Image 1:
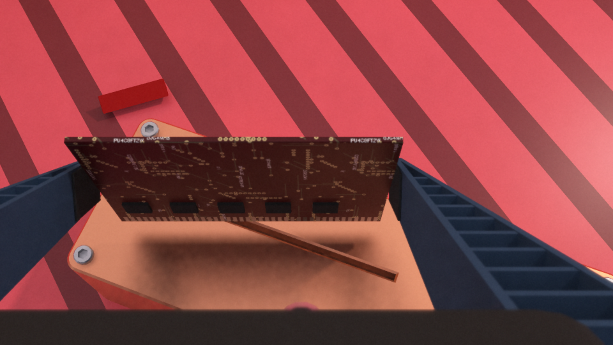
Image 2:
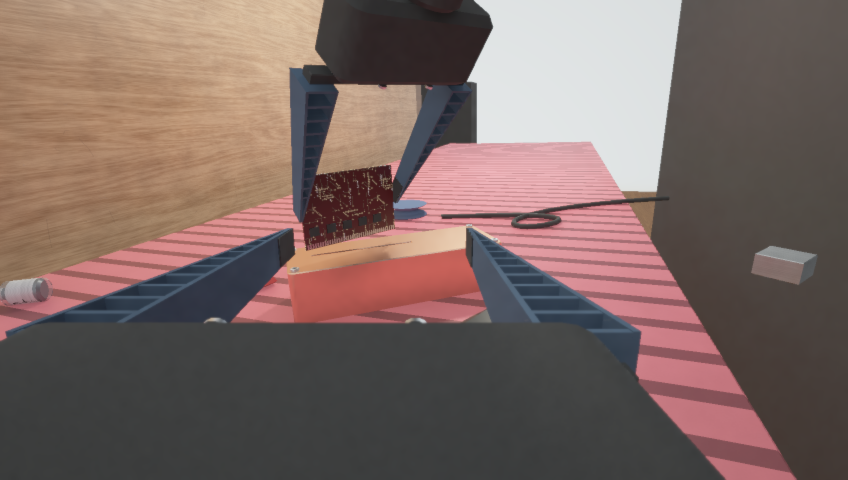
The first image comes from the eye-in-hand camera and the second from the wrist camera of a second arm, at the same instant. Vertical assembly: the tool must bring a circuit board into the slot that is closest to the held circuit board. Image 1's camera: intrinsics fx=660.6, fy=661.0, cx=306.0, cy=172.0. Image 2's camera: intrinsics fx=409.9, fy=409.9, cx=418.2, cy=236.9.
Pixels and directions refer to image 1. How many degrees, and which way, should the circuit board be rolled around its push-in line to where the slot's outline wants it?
20° clockwise.

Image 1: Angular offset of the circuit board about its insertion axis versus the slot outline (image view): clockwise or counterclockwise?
counterclockwise

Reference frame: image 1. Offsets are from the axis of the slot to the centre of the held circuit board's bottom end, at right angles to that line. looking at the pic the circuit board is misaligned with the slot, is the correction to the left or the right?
to the right

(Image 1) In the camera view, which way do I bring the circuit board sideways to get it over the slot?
To the right

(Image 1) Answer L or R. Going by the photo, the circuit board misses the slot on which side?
L

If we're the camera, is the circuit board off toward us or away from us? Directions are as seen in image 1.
away from us

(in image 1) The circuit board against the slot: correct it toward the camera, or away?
toward the camera
